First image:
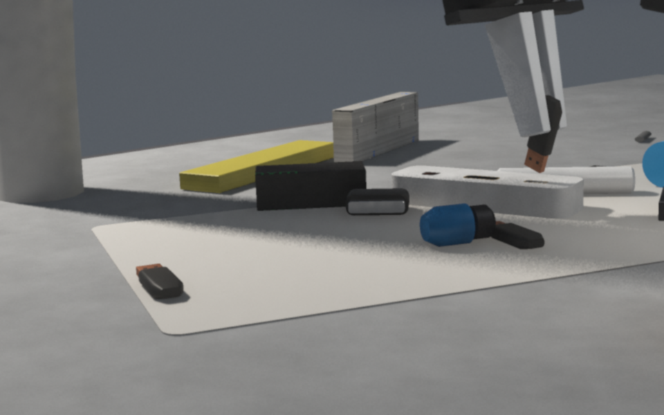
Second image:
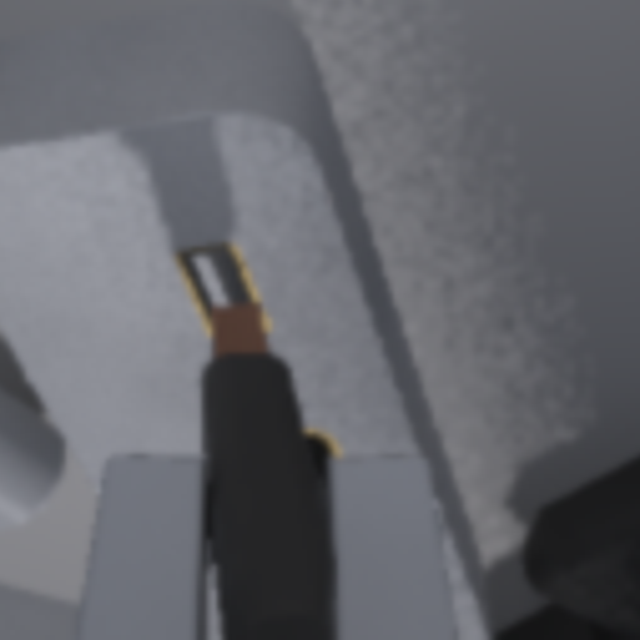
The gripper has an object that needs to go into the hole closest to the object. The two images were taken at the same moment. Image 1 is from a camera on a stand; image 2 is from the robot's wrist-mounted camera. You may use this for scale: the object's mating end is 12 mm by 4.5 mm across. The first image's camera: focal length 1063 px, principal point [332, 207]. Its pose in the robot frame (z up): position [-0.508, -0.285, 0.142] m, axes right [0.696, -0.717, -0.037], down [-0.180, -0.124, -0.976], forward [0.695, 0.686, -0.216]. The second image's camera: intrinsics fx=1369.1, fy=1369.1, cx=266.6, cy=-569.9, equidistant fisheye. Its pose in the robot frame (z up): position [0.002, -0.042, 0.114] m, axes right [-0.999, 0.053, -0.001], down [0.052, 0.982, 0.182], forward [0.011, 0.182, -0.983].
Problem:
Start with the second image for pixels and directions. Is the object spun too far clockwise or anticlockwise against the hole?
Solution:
clockwise
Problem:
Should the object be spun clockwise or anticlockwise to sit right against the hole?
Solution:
anticlockwise
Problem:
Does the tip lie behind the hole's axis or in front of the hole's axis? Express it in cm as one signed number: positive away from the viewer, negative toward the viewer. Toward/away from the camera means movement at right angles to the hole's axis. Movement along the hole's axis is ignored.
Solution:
0.04
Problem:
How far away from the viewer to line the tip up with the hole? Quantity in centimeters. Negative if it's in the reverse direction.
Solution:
-0.04
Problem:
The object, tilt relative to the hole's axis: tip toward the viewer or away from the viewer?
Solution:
Away
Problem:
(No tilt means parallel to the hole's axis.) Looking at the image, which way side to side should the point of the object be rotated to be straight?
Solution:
Right
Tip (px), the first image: [534, 168]
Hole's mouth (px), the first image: [536, 181]
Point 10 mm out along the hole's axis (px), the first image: [536, 165]
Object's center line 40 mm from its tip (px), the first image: [550, 106]
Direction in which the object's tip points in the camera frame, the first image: [-0.13, 0.85, 0.51]
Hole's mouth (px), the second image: [223, 293]
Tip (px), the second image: [236, 357]
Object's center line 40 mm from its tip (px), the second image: [280, 622]
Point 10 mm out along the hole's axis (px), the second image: [220, 368]
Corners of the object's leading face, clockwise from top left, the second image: [210, 304], [260, 301], [262, 408], [213, 411]
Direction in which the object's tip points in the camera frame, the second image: [-0.09, 0.17, 0.98]
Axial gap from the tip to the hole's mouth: 0.82 cm
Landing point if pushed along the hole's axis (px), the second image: [238, 296]
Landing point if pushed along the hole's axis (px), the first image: [534, 182]
